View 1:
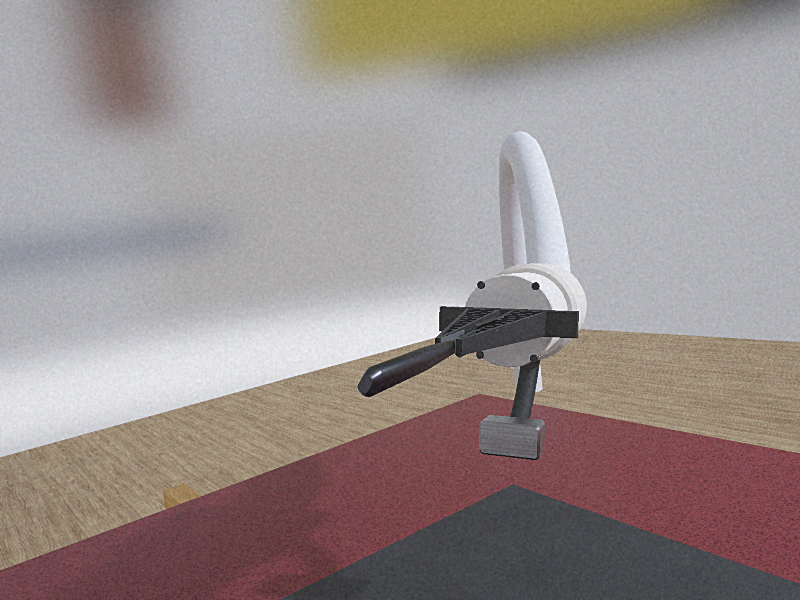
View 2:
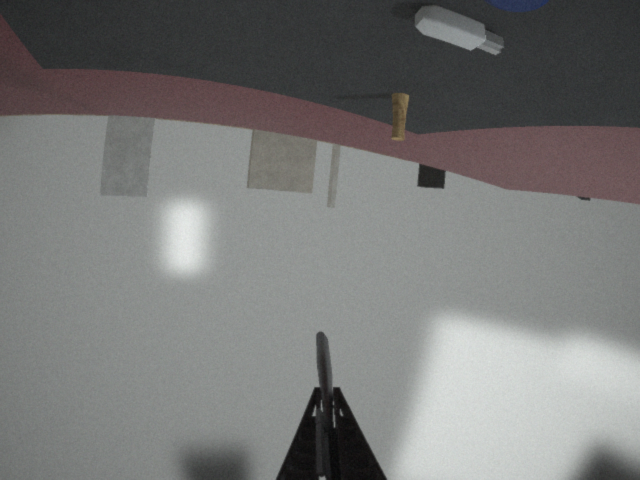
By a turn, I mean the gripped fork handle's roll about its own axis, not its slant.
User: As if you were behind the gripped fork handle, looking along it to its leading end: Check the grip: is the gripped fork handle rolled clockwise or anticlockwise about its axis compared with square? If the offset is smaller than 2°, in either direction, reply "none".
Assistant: anticlockwise
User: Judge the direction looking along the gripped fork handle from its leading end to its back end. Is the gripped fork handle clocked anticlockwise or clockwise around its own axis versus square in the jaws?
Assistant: clockwise
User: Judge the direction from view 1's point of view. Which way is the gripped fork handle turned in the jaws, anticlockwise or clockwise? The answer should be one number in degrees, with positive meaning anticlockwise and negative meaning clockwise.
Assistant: -30
